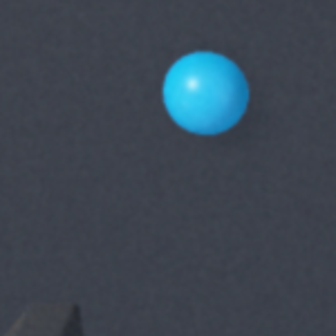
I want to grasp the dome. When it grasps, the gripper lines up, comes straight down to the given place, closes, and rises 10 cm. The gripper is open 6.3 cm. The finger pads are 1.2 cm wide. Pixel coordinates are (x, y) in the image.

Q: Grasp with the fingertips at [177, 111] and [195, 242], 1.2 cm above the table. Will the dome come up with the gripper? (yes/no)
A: no
